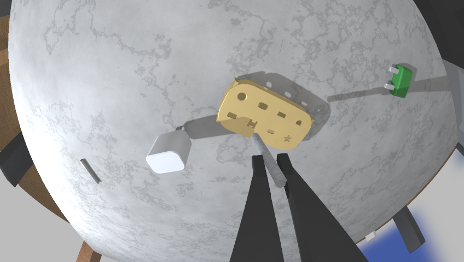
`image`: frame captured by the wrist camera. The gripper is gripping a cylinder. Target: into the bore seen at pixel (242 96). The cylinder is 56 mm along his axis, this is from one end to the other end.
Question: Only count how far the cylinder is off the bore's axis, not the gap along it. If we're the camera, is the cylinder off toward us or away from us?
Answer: away from us
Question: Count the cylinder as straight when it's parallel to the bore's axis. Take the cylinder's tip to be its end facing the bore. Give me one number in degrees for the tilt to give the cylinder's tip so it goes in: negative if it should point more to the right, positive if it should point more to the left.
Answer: -10°
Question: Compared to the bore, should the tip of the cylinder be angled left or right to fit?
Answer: Right.
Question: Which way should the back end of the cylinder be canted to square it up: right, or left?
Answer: It should be canted left.
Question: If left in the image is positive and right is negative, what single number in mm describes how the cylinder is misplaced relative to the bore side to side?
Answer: -4.6 mm
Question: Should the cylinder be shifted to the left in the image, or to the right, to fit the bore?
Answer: It should be shifted to the left.
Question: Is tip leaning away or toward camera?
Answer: away
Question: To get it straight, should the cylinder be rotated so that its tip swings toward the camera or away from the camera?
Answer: Toward the camera
